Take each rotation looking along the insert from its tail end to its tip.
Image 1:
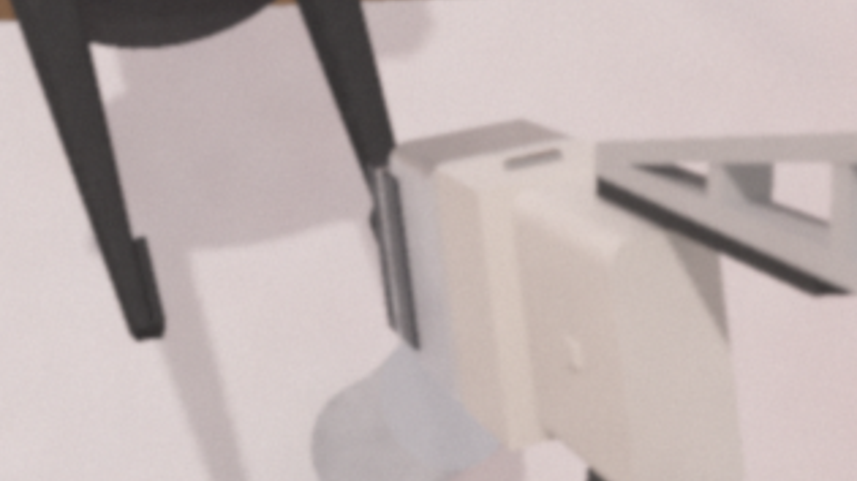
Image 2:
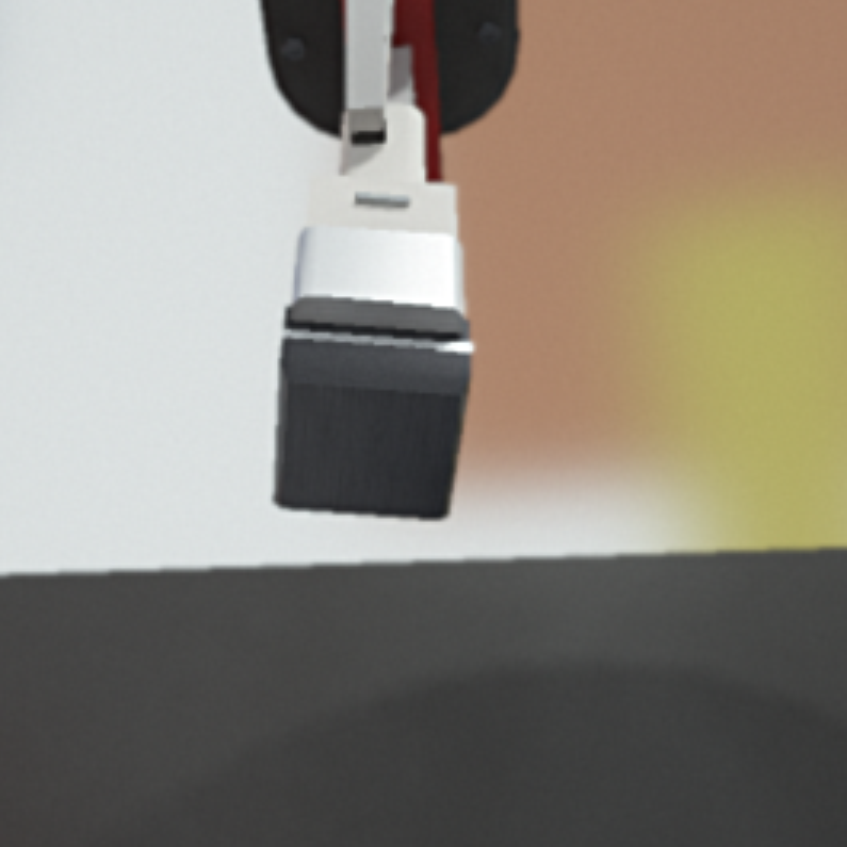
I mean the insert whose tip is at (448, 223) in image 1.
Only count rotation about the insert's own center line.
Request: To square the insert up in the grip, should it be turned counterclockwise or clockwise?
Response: clockwise
